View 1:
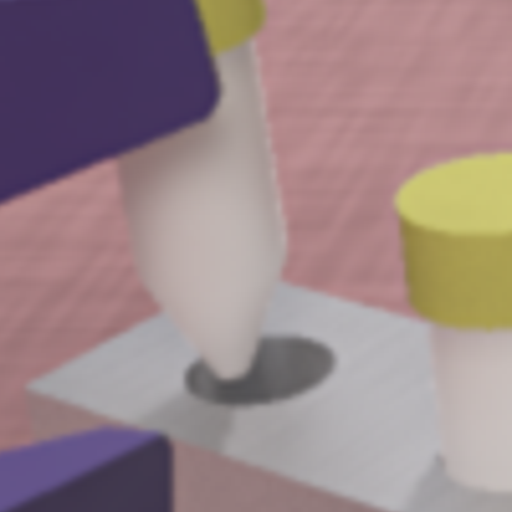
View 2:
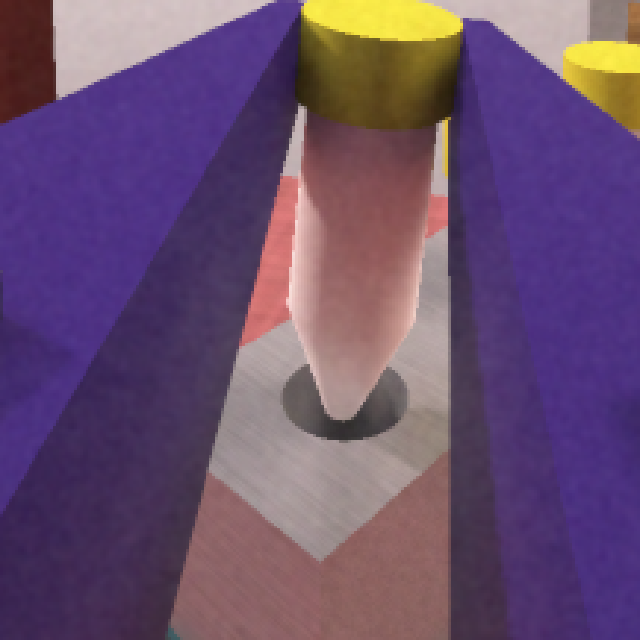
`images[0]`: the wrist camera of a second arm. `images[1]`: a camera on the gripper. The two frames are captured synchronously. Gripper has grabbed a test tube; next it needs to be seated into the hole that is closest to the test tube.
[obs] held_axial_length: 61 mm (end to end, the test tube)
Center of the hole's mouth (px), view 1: (260, 369)
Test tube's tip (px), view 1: (232, 368)
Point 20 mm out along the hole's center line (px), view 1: (240, 230)
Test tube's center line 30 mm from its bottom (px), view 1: (195, 165)
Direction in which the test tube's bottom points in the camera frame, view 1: [0.01, 0.86, 0.51]
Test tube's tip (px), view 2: (341, 409)
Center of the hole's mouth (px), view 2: (345, 395)
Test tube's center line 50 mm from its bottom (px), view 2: (374, 90)
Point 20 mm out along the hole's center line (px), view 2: (345, 273)
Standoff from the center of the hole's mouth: 0.0004 m
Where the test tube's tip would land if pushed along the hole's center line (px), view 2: (341, 411)
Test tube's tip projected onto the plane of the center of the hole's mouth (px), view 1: (232, 370)
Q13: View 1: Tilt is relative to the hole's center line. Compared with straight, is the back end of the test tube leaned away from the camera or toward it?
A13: Toward the camera
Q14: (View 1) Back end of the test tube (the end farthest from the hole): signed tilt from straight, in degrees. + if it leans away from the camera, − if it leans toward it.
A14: -5°
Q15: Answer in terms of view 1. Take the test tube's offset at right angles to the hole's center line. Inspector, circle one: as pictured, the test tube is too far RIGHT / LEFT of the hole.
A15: Left
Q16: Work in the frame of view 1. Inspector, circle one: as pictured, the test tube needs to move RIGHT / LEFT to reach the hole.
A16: Right
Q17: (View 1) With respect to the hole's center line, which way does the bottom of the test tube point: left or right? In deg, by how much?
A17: Right, 1°
